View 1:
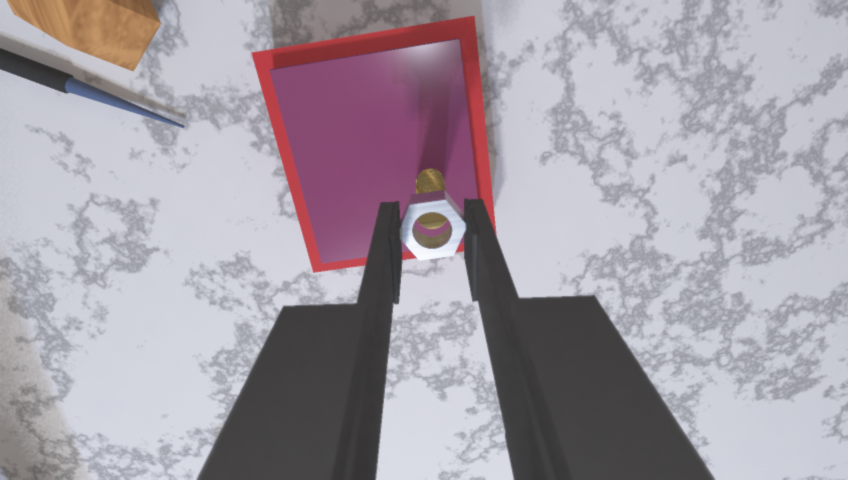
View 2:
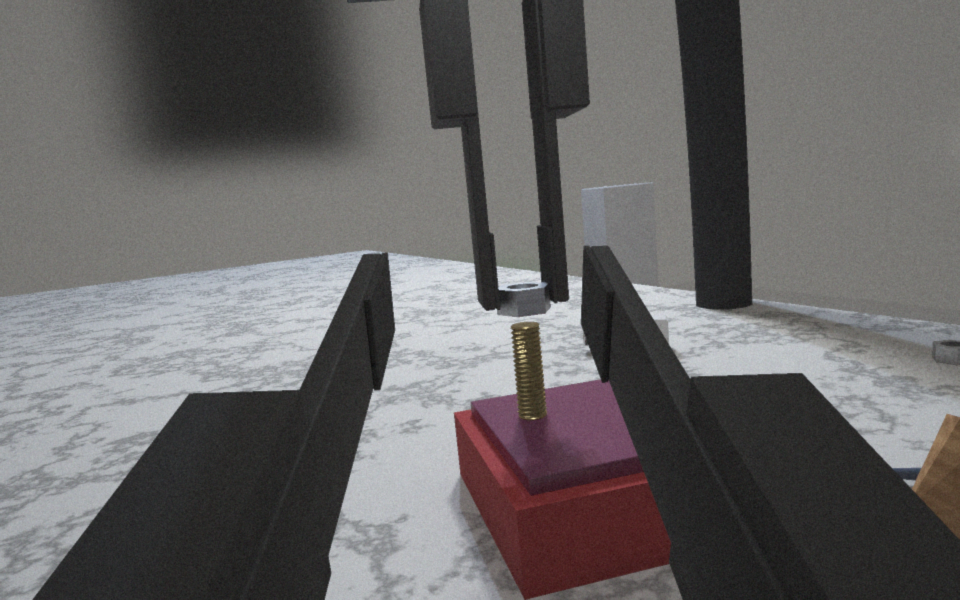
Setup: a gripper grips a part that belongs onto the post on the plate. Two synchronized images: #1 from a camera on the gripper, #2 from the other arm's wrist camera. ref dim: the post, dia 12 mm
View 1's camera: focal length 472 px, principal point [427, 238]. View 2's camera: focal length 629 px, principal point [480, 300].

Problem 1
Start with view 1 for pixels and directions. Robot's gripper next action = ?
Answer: It's lined up and straight, so push it straight on.
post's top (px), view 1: [432, 214]
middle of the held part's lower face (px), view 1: [431, 219]
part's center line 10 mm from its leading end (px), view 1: [432, 230]
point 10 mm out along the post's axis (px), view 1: [432, 224]
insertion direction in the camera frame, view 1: [-0.01, -0.40, 0.92]
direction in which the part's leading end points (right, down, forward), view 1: [0.00, -0.40, 0.92]
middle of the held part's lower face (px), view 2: [524, 311]
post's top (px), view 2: [524, 324]
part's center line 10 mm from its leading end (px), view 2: [522, 286]
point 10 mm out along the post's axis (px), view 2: [522, 299]
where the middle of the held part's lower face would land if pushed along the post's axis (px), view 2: [525, 324]
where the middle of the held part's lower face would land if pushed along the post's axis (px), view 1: [431, 213]
